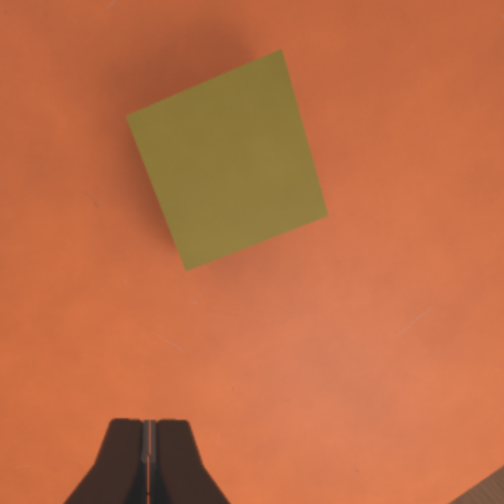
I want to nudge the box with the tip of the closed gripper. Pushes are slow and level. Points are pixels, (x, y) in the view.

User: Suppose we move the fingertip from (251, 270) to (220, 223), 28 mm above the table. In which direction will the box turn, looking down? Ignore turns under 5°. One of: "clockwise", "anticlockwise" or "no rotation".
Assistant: clockwise
